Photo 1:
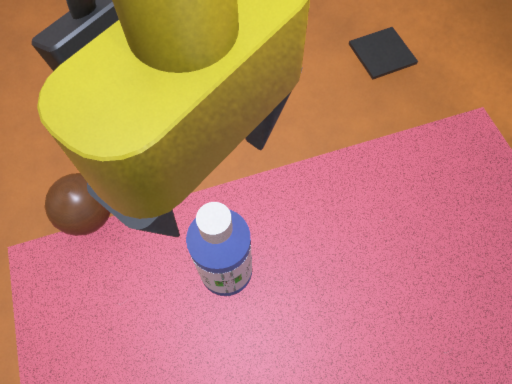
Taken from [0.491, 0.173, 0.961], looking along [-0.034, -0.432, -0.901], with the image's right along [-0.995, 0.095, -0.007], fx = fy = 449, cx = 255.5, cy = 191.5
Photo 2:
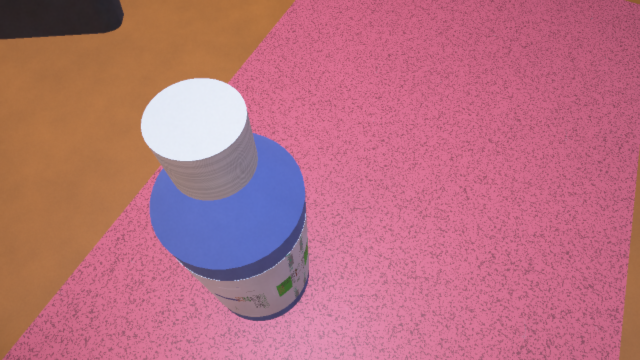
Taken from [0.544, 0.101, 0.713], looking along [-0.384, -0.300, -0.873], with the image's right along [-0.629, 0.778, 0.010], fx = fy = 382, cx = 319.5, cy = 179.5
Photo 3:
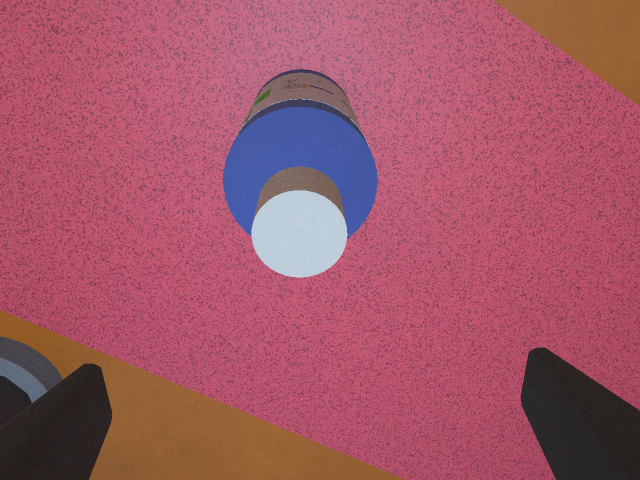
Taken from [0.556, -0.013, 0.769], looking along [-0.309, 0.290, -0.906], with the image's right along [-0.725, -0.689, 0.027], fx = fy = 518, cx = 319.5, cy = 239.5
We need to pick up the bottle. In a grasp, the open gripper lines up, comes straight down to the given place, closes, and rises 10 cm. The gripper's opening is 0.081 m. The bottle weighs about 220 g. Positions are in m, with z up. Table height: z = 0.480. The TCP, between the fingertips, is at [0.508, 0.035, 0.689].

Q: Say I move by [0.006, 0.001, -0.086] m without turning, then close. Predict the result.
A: It's held firmly, and lifts cleanly.

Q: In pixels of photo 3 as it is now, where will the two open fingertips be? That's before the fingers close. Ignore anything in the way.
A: [176, 207] and [414, 200]

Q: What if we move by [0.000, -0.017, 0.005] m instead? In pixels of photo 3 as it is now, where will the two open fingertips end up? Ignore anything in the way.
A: [152, 354] and [612, 337]

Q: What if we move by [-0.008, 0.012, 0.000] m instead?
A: [104, 445] and [498, 430]

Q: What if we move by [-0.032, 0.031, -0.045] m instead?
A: [188, 402] and [450, 392]
